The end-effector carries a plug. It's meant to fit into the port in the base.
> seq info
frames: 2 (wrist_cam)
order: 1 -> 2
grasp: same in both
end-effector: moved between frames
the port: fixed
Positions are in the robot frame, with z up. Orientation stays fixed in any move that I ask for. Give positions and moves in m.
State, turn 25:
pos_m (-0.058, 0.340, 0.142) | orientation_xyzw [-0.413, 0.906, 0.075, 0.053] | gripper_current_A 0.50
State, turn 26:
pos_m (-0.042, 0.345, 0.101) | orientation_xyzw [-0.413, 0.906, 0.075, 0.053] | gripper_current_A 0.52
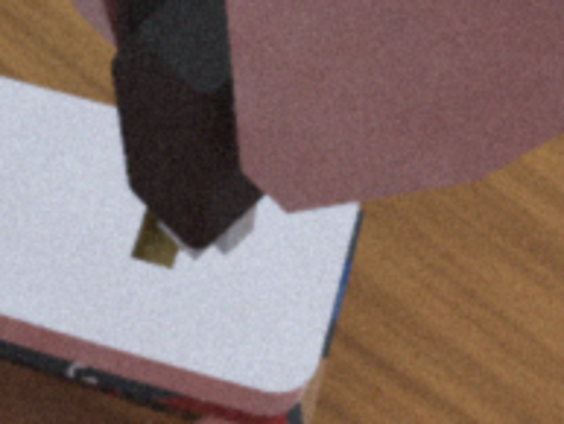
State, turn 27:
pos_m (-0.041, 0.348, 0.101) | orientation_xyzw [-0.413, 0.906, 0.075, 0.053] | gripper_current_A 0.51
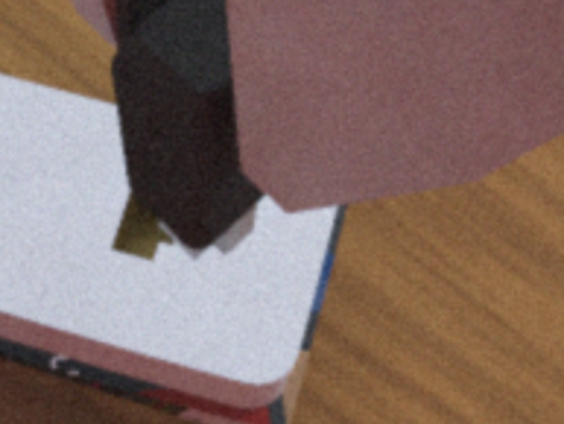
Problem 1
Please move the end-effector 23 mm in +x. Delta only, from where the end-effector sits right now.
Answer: (0.023, 0.000, 0.000)

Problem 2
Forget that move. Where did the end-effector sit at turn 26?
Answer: (-0.042, 0.345, 0.101)
